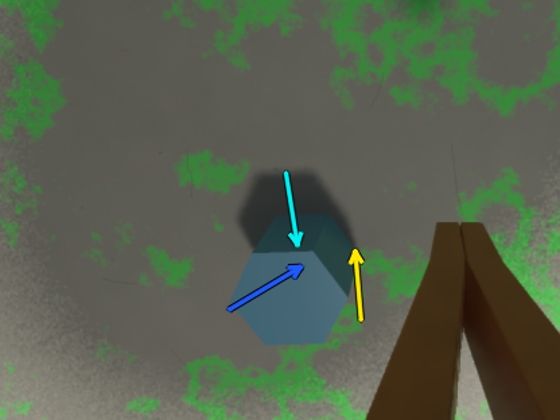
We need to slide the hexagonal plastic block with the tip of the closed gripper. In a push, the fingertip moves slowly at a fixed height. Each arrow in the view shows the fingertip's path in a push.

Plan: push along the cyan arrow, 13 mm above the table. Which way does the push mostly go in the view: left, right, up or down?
down

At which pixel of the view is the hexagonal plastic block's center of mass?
[298, 276]

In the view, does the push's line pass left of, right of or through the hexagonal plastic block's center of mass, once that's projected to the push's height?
Through it

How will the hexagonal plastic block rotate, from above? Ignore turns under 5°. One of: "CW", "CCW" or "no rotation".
no rotation
